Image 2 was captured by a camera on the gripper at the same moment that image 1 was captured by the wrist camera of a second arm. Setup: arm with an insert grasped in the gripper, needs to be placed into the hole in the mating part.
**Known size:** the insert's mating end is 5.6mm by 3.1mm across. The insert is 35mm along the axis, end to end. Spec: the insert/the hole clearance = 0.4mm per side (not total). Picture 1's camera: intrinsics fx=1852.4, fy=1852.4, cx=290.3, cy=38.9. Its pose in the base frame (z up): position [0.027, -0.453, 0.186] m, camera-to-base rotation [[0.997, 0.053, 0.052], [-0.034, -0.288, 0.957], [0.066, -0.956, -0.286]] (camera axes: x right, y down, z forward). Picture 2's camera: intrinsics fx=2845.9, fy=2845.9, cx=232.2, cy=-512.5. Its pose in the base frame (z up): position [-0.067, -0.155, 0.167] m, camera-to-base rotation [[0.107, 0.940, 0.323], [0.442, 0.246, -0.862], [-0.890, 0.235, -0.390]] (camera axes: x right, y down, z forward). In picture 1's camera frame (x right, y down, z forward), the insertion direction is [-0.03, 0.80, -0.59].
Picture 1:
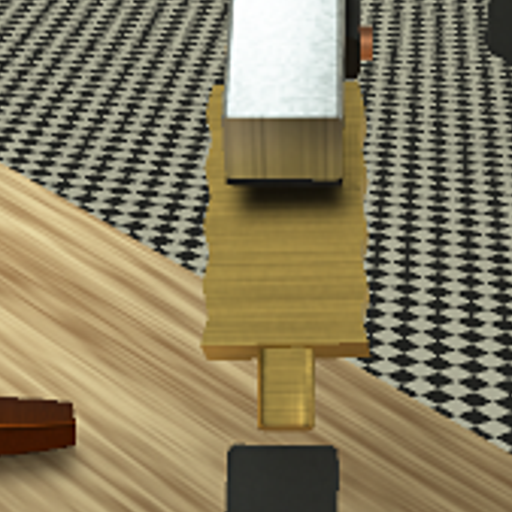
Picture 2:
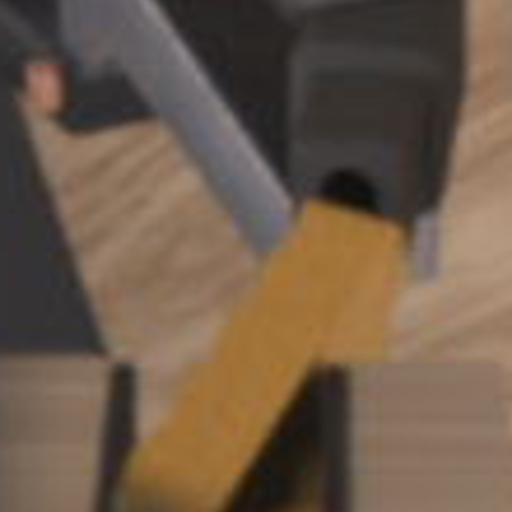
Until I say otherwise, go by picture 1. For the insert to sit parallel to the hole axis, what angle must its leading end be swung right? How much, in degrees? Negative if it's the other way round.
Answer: -1
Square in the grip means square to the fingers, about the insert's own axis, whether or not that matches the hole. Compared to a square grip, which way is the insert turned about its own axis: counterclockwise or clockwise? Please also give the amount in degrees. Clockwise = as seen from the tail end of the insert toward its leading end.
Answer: clockwise, 3 degrees
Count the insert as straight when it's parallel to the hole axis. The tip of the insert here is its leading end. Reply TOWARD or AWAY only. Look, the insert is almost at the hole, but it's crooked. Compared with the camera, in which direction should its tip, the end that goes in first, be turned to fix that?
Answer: TOWARD
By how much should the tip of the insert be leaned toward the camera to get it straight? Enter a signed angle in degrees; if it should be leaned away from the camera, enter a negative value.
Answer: 12°
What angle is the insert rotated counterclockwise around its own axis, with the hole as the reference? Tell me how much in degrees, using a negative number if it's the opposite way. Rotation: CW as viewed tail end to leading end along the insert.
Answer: -3
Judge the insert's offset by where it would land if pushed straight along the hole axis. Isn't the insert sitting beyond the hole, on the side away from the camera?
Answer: Yes
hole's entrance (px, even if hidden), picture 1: (284, 460)
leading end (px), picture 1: (286, 428)
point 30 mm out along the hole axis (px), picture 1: (292, 186)
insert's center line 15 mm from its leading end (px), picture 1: (286, 277)
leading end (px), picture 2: (385, 257)
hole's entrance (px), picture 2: (348, 210)
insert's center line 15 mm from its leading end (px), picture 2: (297, 398)
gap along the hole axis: 5 mm
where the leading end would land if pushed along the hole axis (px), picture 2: (394, 214)
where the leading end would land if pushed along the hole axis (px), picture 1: (284, 473)
